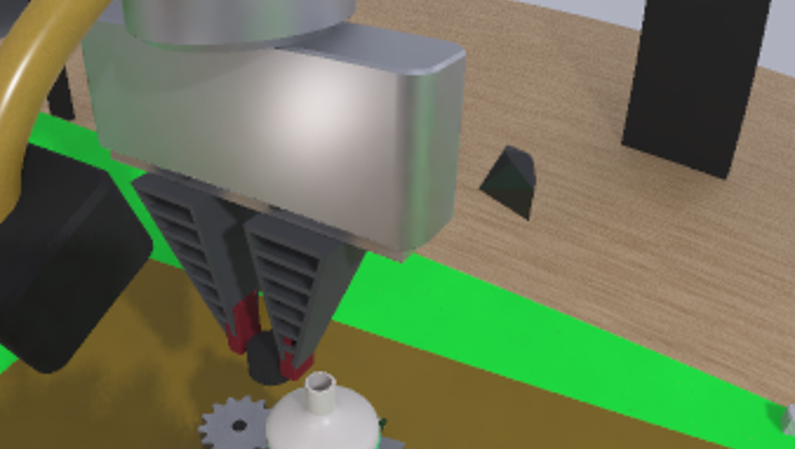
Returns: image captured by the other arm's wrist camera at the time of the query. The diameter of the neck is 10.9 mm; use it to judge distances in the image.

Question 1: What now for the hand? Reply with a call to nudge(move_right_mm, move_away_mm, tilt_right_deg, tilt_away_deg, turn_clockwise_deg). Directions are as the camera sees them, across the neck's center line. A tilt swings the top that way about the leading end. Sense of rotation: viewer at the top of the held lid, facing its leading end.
nudge(16.7, -4.2, -3, 2, 0)
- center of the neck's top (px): (319, 382)
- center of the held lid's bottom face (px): (271, 368)
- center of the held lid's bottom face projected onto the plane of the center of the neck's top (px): (272, 377)
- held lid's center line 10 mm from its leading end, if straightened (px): (269, 348)
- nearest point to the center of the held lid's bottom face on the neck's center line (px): (319, 372)
